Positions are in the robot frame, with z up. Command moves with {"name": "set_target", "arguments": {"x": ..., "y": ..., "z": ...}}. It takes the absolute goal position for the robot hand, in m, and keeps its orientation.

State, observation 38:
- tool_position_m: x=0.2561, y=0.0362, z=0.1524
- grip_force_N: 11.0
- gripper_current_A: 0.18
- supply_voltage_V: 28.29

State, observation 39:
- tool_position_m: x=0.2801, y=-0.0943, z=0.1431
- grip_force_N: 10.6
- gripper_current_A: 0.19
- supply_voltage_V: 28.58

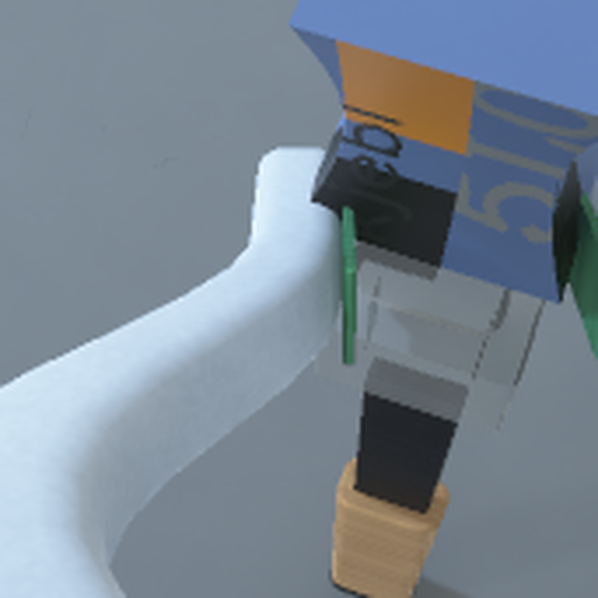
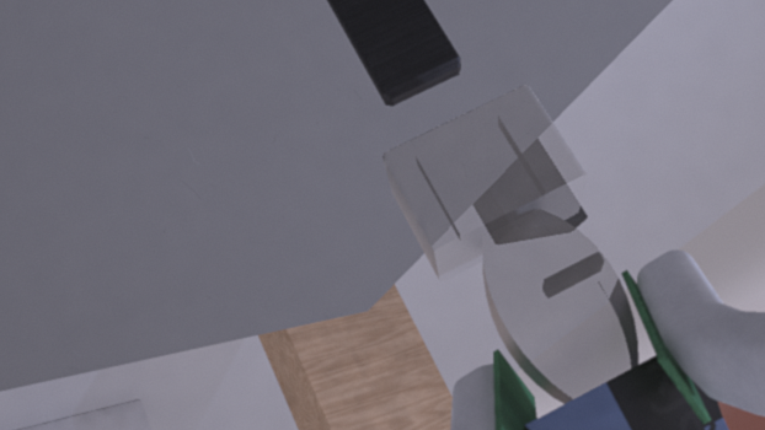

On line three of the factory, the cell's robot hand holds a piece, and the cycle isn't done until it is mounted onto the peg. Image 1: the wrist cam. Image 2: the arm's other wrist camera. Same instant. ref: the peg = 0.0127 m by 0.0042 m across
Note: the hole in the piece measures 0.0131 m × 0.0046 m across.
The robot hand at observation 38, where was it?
x=0.2561, y=0.0362, z=0.1524
